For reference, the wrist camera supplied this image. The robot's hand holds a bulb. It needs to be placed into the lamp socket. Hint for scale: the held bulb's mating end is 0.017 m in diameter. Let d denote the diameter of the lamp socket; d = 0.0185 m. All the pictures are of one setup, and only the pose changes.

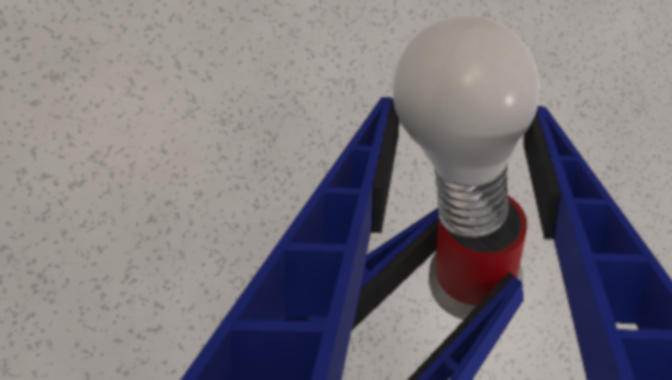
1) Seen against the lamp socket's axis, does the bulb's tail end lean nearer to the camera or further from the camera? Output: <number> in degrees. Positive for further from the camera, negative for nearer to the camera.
2
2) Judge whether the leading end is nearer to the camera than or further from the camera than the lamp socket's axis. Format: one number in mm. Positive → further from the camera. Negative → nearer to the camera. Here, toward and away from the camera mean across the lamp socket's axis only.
-0.3
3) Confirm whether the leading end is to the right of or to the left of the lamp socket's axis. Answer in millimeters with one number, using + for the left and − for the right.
2.7
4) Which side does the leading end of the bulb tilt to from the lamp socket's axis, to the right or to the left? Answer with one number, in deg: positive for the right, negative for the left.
8

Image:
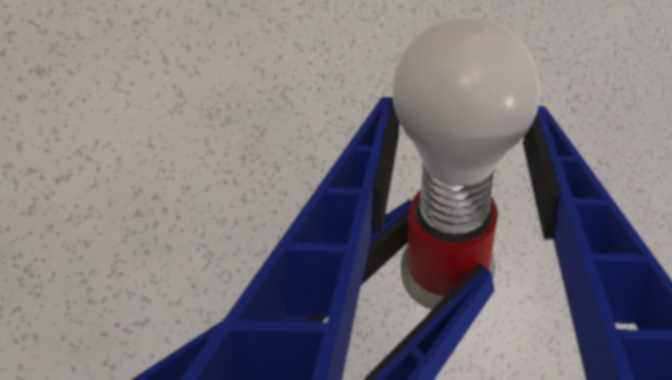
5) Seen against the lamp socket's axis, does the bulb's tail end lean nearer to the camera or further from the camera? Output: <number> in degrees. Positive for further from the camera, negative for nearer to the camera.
0
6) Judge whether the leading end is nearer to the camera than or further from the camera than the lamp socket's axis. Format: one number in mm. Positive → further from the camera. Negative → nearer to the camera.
0.0
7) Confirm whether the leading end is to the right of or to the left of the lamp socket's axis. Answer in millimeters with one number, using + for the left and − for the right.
0.0
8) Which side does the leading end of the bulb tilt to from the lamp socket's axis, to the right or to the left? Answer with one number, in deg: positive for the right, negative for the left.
0

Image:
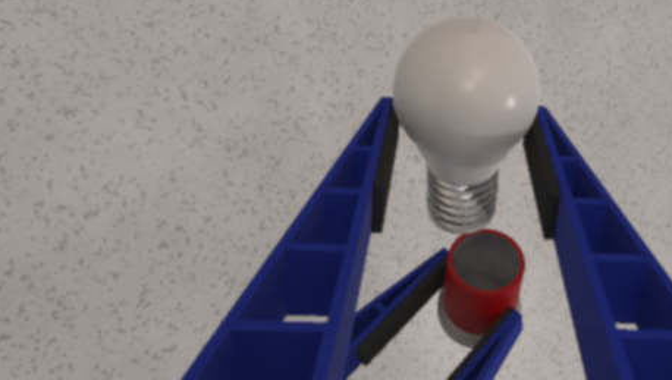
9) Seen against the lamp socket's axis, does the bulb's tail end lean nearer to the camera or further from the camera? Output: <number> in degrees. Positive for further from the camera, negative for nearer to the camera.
0
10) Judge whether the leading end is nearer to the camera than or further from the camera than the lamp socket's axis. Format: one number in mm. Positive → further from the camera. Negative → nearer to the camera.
-7.2
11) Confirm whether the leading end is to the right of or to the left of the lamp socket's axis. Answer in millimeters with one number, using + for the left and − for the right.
8.2
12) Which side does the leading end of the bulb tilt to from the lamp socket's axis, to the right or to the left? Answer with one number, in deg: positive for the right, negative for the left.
3

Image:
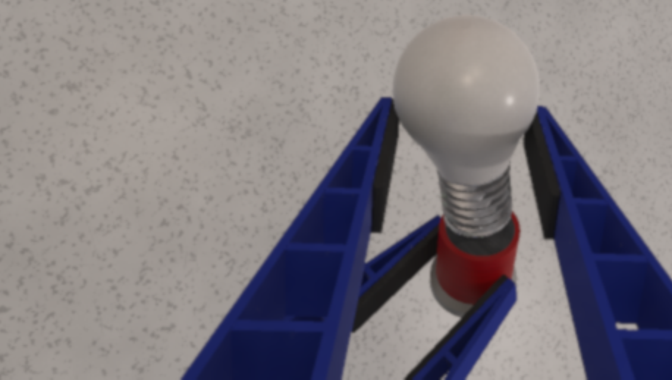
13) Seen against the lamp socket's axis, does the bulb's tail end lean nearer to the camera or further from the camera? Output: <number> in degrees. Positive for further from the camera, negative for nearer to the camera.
2
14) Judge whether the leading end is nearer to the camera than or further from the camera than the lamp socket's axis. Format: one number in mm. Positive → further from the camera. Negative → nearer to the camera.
-8.8
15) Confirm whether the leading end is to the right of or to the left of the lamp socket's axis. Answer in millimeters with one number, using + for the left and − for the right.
1.1
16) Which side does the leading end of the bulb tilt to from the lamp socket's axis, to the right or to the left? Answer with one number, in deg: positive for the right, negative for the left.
9

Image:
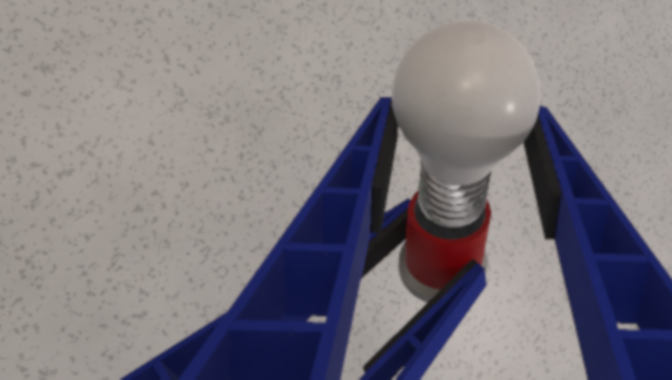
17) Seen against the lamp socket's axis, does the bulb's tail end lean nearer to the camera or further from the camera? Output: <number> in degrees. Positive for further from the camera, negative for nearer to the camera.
-6
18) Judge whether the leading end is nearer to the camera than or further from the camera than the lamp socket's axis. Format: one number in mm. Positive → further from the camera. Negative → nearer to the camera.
-4.7

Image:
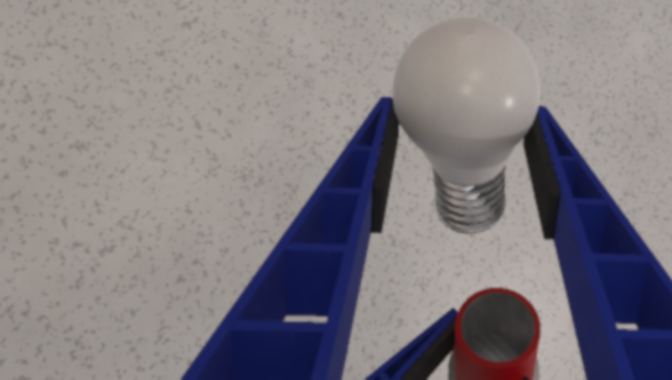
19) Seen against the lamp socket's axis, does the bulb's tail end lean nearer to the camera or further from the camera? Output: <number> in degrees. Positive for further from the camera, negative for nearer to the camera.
0
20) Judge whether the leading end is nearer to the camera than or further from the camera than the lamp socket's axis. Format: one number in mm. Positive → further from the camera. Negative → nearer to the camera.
11.9
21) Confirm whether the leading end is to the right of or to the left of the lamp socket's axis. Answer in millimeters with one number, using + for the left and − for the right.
8.8
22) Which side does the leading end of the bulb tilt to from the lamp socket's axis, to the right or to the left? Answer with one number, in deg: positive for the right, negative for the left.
3

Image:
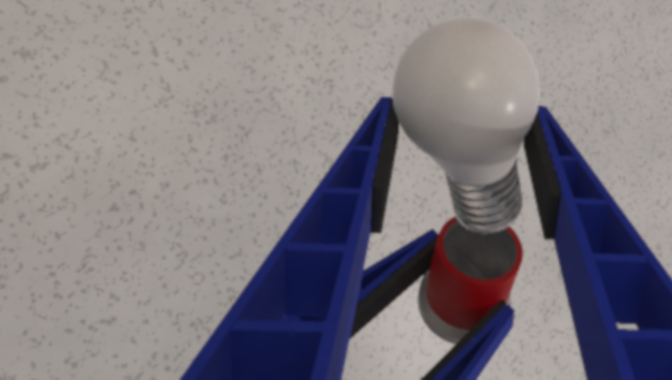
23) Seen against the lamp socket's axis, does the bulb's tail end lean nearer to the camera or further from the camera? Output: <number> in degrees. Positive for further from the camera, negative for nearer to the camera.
-5
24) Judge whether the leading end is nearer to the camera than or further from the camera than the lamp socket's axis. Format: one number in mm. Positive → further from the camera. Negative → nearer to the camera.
3.1
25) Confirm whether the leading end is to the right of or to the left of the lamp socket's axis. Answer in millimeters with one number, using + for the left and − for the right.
0.9
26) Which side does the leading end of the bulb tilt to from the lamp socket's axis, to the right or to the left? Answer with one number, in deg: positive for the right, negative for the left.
19

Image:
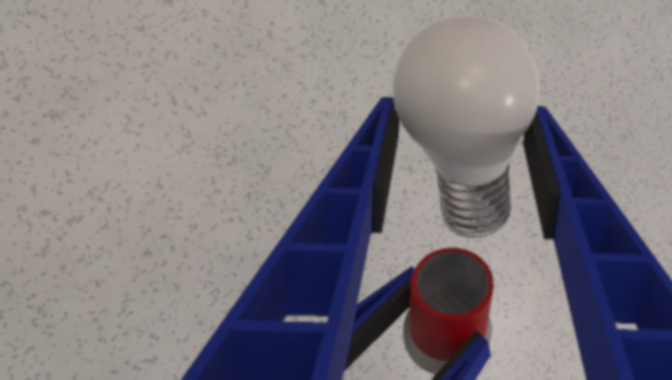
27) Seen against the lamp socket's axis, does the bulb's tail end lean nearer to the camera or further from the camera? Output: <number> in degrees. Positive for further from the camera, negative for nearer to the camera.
2
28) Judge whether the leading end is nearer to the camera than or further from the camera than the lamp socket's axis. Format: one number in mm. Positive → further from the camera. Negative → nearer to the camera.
0.6
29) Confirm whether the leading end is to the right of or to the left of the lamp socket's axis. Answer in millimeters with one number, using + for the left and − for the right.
-3.7
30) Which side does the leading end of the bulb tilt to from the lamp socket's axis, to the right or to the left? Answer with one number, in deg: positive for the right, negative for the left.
9
